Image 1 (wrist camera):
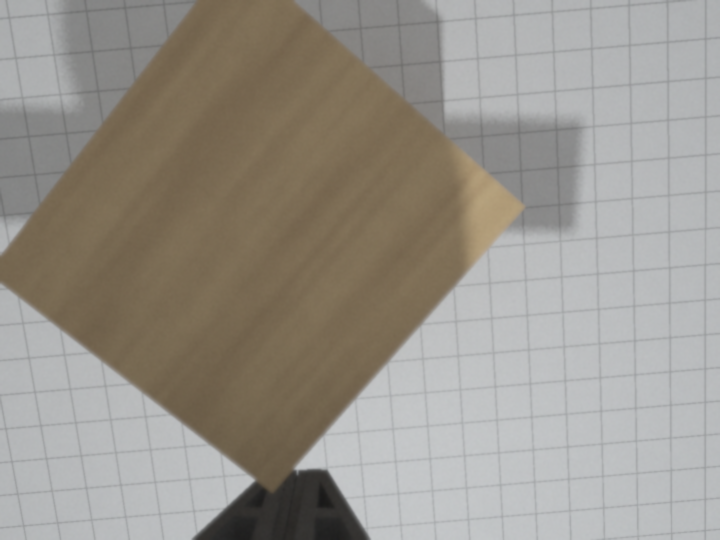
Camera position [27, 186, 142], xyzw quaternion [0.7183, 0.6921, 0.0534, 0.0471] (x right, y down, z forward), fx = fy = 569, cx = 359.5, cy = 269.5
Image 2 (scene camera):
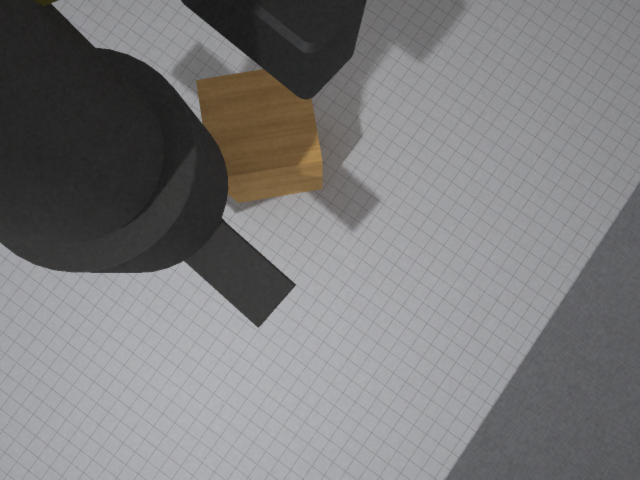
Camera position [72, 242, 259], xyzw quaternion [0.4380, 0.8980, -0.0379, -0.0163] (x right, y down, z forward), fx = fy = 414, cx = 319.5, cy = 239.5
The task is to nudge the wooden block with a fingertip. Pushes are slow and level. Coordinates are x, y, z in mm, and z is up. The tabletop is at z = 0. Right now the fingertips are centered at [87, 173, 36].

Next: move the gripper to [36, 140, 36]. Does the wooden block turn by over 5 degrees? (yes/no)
yes

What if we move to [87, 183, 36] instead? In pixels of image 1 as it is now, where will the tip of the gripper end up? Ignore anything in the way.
[348, 495]

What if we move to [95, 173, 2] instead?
[311, 454]

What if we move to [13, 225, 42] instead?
[574, 102]
